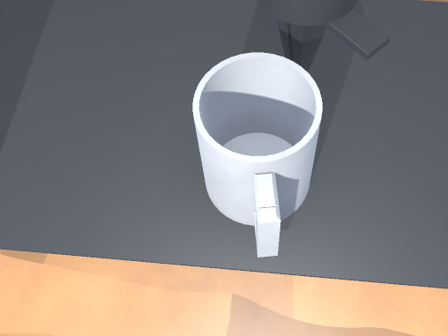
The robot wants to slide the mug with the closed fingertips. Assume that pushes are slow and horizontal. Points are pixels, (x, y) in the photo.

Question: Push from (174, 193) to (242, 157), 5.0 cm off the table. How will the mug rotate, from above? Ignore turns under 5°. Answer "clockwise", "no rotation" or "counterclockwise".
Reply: no rotation
